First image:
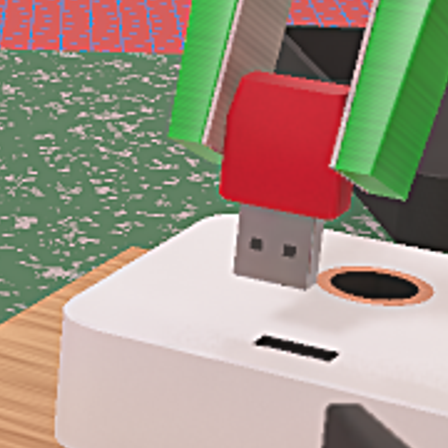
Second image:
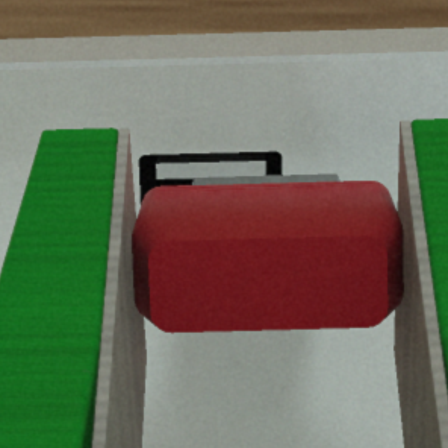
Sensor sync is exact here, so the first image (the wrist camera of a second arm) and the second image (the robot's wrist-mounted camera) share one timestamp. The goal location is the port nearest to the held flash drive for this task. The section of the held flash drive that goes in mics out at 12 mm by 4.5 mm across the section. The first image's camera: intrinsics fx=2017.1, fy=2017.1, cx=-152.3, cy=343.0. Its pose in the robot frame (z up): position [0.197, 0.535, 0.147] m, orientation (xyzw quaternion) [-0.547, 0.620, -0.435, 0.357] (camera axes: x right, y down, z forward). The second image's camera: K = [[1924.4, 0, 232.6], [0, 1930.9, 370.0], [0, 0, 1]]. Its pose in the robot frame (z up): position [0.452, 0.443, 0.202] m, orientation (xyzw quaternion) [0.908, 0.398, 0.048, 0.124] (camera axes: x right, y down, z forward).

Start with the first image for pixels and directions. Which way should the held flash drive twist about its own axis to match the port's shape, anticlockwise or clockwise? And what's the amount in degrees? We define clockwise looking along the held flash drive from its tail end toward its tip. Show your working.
Across its tip, its midline runs from (237, 271) to (311, 287)
Matched to the port, that would run from (237, 271) to (311, 287)
So it's rolled about 0°
=> 0 degrees
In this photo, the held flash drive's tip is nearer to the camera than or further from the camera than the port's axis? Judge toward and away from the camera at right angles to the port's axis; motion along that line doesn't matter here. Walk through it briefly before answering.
Tip at (274, 279), port at (296, 348)
Gap along the axis ≈ 10.2 mm
Pushed straight in, it lands at (266, 341)
Its miss has a component of 3.8 px further from the camera
Scale that way ≈ 2.29 px/mm
Offset = 3.8 / 2.29 = 1.7 mm
=> Further
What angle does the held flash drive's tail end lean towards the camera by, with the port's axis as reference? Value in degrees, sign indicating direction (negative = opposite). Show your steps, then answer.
If it were straight, the held flash drive would be seen about 71° from end-on
It's seen about 71° from end-on
Its tail end leans 71 - 71 = 0°
=> 0
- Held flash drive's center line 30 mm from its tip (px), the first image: (297, 87)
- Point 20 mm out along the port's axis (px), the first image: (311, 224)
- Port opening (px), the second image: (211, 181)
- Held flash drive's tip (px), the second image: (266, 202)
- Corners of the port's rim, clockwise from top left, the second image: (138, 154), (282, 151), (283, 208), (140, 212)
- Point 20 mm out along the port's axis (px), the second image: (205, 225)
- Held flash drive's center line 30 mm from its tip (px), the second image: (268, 282)
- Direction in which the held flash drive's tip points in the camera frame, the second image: [0.01, -0.26, 0.96]
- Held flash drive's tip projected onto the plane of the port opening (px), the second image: (265, 181)
